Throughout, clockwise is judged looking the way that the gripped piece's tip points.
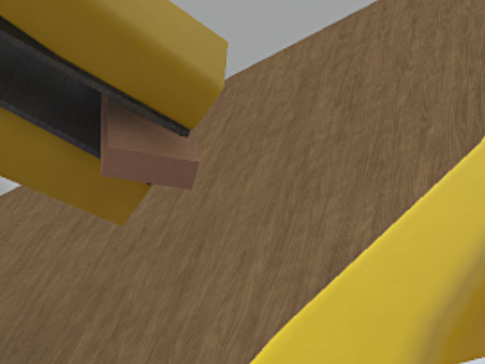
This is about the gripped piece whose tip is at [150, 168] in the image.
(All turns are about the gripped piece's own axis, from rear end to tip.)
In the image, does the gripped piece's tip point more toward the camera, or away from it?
toward

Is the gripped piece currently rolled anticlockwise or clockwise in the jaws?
clockwise
